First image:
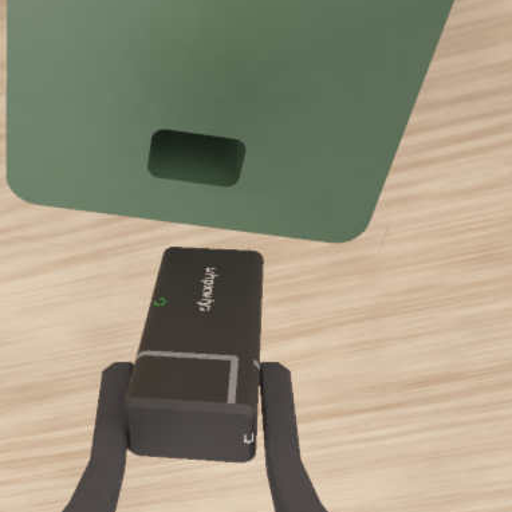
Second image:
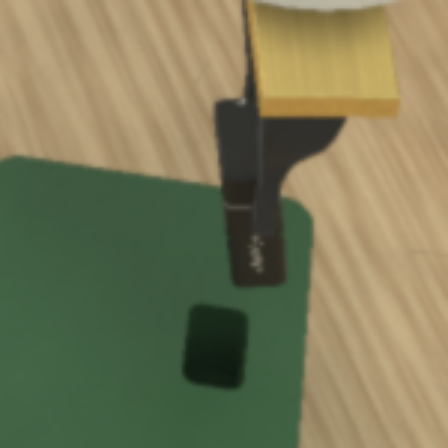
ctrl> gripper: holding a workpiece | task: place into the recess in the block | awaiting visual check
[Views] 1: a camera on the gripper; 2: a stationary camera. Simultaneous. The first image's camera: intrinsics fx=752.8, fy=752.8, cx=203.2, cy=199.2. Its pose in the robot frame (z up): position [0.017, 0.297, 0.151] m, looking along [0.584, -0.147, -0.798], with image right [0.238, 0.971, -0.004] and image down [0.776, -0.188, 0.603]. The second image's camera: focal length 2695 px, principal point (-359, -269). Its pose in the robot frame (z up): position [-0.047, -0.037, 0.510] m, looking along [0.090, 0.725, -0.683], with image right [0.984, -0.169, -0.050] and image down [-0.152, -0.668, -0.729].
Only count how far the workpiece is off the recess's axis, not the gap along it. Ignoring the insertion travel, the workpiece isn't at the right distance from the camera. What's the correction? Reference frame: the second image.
Bring it closer to the camera.
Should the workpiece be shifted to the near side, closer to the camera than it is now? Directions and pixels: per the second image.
Yes
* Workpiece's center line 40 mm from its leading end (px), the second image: (245, 142)
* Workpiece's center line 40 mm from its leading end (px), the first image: (191, 422)
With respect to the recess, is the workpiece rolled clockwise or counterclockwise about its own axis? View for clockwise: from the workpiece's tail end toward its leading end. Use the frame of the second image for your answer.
Counterclockwise
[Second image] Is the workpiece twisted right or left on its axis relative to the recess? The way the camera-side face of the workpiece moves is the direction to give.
Right
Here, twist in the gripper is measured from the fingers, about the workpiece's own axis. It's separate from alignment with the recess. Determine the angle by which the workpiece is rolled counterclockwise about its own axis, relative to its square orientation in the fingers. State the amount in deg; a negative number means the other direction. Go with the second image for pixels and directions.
0
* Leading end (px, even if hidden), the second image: (255, 248)
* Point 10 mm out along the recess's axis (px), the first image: (195, 185)
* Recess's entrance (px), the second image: (216, 346)
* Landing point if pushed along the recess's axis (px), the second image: (240, 332)
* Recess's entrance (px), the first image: (196, 158)
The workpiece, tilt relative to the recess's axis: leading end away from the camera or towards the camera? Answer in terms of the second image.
Away
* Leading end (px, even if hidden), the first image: (213, 271)
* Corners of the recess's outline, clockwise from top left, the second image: (189, 301), (250, 311), (243, 392), (180, 382)
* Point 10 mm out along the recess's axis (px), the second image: (220, 319)
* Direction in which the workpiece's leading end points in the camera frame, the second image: [0.21, 0.66, 0.72]
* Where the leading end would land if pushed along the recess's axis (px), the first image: (212, 179)
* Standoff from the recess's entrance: 0.0302 m
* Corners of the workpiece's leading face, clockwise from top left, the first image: (168, 247), (259, 252), (257, 293), (169, 289)
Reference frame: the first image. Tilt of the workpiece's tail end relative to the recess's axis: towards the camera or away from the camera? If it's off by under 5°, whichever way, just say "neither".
Towards
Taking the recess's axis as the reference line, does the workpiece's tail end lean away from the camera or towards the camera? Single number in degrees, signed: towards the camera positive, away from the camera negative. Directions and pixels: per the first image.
9
